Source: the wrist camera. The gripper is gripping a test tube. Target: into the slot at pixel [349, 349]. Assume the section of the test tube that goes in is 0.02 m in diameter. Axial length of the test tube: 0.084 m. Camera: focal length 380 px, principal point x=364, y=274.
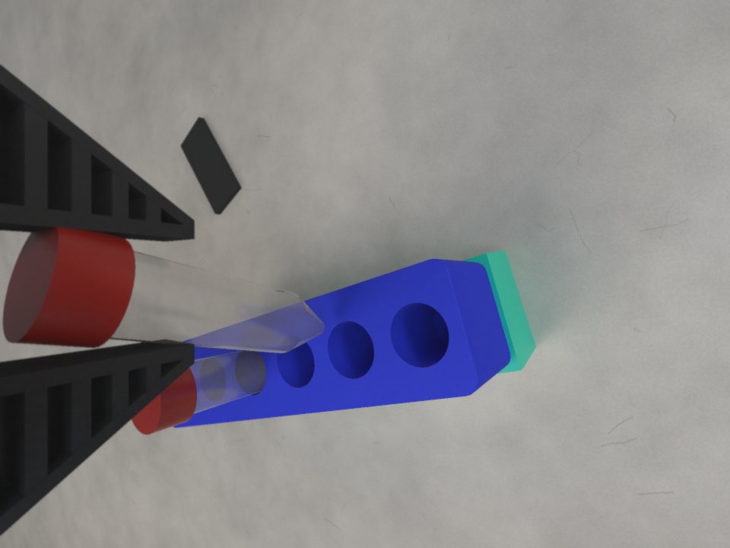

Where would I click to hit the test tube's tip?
x=319, y=328
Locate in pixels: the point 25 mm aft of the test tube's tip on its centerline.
x=267, y=319
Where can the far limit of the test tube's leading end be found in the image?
x=314, y=329
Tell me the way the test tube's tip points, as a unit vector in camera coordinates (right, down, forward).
[0.55, 0.22, 0.80]
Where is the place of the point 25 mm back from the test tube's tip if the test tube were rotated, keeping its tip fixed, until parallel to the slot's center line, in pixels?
x=266, y=337
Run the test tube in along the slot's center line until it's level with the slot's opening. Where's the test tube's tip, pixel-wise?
x=333, y=325
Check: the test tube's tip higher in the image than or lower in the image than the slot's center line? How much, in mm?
10.2 mm higher
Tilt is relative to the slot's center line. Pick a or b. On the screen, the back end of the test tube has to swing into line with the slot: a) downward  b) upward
a
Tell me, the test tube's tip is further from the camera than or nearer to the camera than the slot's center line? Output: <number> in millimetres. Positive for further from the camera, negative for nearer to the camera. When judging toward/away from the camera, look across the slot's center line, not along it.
5.2
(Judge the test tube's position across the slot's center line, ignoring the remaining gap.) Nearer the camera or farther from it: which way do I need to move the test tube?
Nearer the camera.
